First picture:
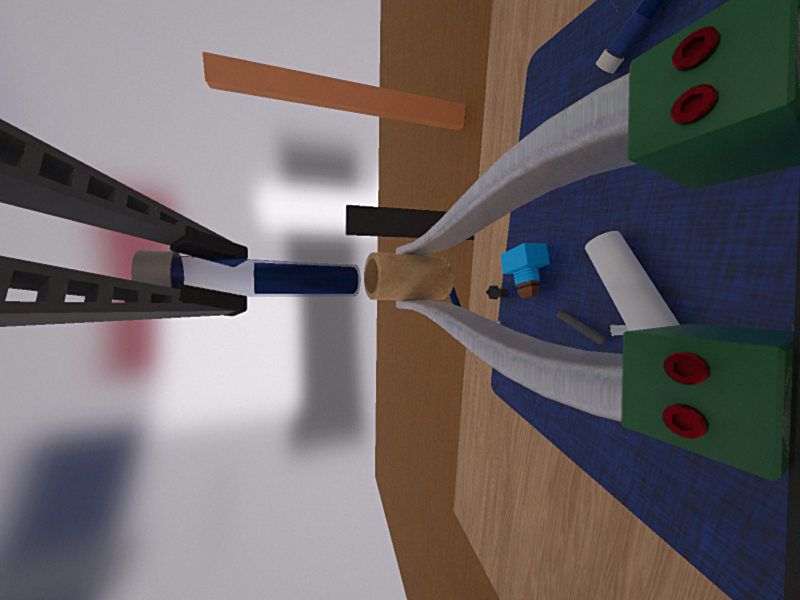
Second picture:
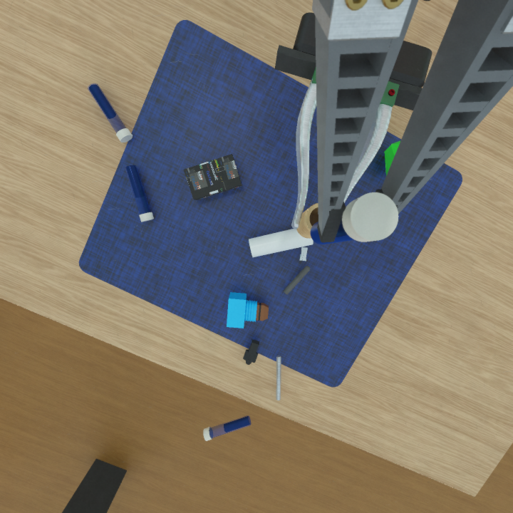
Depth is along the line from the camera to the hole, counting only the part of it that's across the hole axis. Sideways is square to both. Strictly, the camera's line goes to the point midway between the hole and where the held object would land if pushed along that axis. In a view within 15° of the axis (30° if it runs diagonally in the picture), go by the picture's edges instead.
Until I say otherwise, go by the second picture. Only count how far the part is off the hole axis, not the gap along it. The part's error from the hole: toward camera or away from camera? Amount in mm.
Toward camera, 4.9 mm.
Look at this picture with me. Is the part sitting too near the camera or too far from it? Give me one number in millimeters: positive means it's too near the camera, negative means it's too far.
+4.9 mm
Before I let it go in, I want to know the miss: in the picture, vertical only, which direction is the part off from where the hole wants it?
Down
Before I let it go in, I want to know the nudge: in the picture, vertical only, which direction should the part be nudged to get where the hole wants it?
Up
